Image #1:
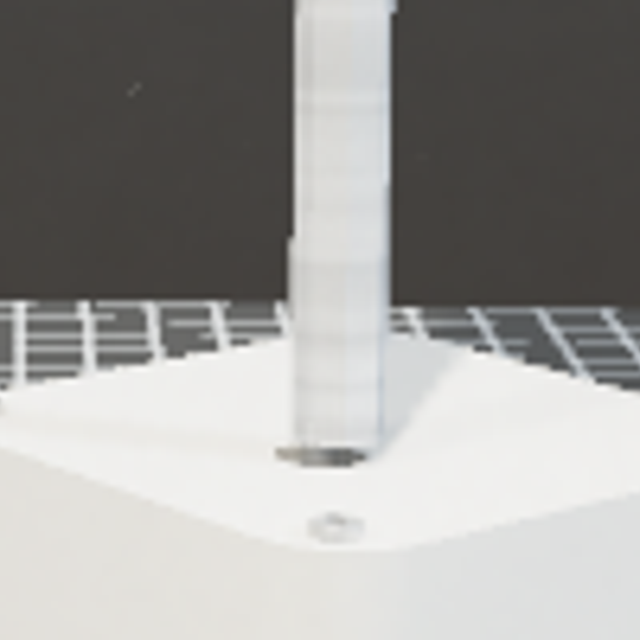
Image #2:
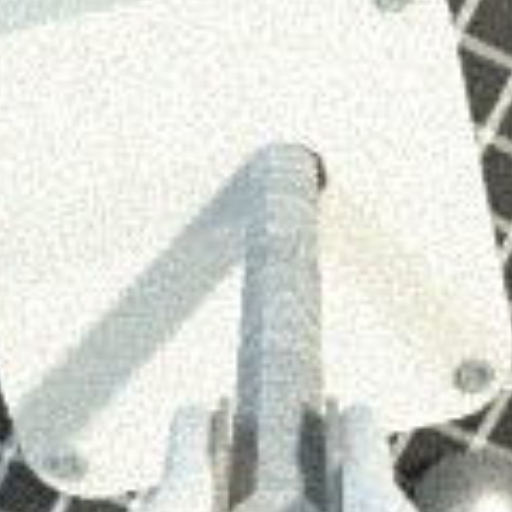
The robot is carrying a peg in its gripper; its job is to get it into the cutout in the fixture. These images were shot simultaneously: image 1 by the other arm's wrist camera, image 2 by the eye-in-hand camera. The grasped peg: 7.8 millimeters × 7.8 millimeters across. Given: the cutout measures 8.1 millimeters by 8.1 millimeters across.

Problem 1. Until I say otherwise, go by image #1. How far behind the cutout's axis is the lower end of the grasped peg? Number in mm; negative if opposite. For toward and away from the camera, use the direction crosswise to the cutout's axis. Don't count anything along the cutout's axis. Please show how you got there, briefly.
Image #1: tip at [336, 439], cutout at [321, 455]
Image #2: tip at [284, 173], cutout at [292, 177]
Let g be the gap along the axis, d the offset away from image #1's camera, and s the offset to the right in image #1
s ≈ 1.3 mm
In image #1 it looks 1.5 mm out along the axis: 0.96 g + 0.27 d = 1.5
In image #2 it looks -0.5 mm out along the axis: 0.27 g + 0.78 d - 0.57 s = -0.5
Solving: g = 1.6 mm, d = -0.3 mm
Final answer: -0.3
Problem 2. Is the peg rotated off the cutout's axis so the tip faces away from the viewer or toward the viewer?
Toward
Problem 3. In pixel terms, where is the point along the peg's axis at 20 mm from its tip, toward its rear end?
[340, 218]
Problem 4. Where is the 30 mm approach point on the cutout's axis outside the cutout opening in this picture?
[334, 127]
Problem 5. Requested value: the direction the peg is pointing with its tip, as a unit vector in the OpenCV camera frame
[0.01, 0.99, 0.14]
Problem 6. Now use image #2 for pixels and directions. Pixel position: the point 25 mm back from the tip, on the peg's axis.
[282, 257]
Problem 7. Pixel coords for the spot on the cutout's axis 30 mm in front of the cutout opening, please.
[298, 255]
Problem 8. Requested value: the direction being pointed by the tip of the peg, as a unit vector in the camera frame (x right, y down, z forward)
[0.01, -0.47, 0.88]
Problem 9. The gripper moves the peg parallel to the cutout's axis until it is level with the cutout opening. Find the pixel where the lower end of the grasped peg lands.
[283, 169]
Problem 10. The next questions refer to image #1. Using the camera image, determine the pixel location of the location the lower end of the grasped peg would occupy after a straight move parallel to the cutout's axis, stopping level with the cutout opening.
[336, 457]
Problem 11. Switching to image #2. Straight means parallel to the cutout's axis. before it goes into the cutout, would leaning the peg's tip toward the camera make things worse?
yes
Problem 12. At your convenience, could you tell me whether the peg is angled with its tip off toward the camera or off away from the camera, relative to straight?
Toward
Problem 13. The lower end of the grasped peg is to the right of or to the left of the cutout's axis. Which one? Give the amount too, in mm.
0.9 mm left
